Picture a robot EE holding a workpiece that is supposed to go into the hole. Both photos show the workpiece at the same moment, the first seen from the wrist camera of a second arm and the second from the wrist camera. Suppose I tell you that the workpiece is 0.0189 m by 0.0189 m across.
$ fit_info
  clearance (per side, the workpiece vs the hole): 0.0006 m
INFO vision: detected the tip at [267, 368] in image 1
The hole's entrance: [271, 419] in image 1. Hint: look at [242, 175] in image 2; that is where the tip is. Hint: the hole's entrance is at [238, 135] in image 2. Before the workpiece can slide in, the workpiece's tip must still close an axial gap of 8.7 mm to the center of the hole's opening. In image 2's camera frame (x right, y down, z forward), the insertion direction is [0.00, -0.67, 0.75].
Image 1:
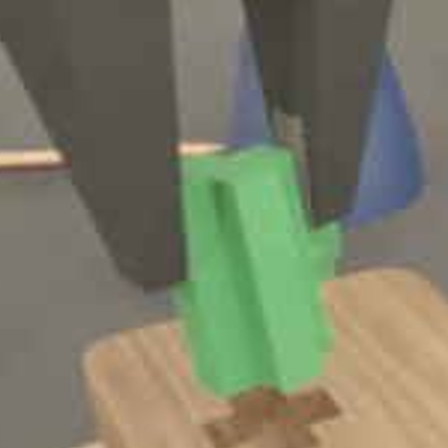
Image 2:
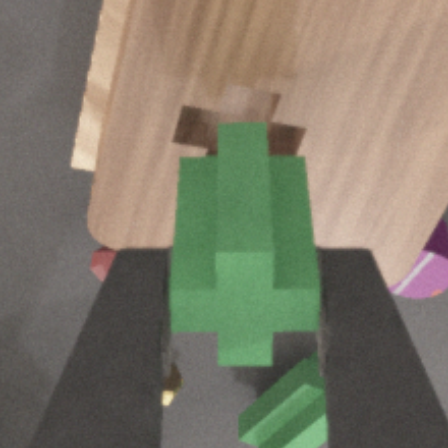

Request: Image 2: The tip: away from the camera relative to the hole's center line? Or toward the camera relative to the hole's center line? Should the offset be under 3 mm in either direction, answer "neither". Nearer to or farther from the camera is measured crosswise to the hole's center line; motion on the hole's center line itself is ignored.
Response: neither
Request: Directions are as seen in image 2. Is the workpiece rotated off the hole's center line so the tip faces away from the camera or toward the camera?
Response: Away
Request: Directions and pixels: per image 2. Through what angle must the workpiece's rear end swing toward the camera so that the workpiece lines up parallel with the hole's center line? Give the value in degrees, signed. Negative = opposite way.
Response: -11
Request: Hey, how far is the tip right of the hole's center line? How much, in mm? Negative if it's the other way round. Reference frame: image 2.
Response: 0.6
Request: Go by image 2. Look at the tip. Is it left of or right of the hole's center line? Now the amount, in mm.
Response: Right, 0.6 mm
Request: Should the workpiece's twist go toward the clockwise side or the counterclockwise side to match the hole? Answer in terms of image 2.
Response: clockwise
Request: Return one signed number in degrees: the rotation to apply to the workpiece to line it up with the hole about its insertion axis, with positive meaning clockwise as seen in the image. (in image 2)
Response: 14
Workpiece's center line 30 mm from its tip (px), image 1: [218, 169]
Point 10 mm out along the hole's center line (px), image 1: [263, 362]
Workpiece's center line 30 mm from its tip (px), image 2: [244, 309]
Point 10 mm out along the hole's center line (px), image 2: [238, 181]
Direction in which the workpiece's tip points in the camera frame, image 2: [-0.01, -0.51, 0.86]
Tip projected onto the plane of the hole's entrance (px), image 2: [242, 135]
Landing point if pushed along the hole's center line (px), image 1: [275, 417]
